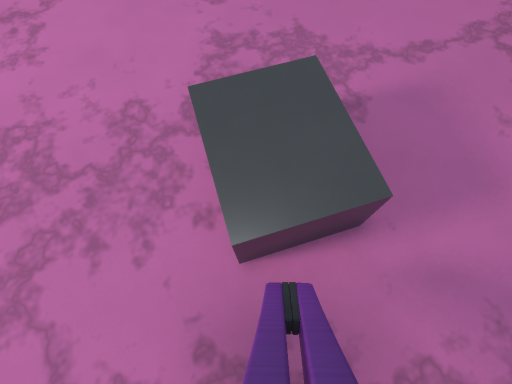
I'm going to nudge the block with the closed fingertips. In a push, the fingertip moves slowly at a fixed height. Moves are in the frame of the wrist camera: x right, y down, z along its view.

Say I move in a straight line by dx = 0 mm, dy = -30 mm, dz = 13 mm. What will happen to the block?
It slides along with almost no turn.
